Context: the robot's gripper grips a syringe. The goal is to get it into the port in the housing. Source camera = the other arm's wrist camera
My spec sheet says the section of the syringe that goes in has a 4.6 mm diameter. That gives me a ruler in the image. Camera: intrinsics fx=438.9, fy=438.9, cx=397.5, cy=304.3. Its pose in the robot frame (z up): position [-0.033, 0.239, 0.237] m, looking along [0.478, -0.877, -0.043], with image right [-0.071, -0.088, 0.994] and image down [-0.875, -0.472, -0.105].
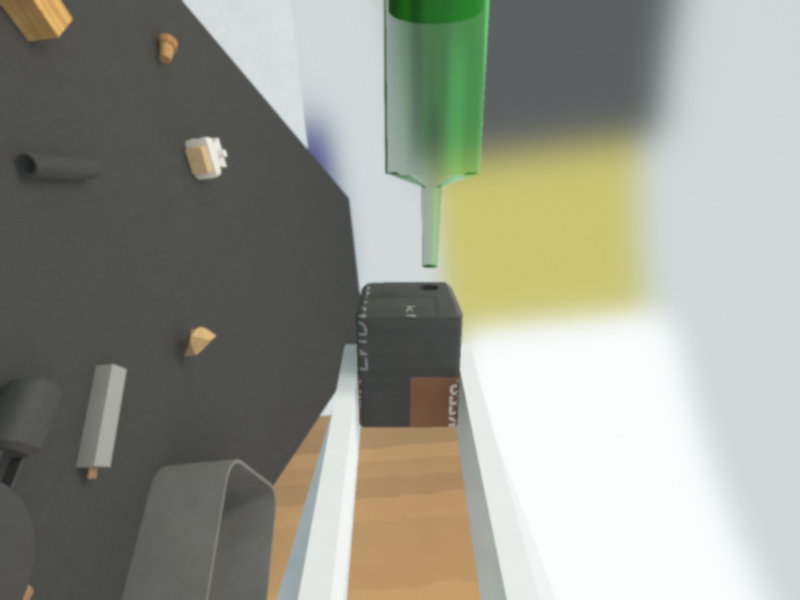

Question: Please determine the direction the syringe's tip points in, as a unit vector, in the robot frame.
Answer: [-0.67, -0.73, -0.11]

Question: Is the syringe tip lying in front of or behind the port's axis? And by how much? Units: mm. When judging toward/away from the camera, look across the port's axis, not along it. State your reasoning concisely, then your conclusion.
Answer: Tip at (429, 266), port at (428, 287)
Gap along the axis ≈ 6.4 mm
Pushed straight in, it lands at (429, 291)
Its miss has a component of 4.1 px toward the viewer
Scale that way ≈ 1.17 px/mm
Offset = 4.1 / 1.17 = 3.5 mm
=> 3.5 mm in front

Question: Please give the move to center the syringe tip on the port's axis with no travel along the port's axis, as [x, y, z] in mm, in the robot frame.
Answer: [2.6, -2.4, 0.0]

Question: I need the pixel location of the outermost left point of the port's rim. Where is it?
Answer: (417, 287)

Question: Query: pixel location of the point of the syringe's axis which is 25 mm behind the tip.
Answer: (432, 156)

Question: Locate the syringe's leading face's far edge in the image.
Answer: (429, 264)

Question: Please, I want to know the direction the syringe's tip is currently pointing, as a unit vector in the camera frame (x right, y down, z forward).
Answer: [0.00, 0.95, 0.33]

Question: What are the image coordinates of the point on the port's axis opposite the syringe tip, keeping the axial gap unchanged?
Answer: (428, 262)
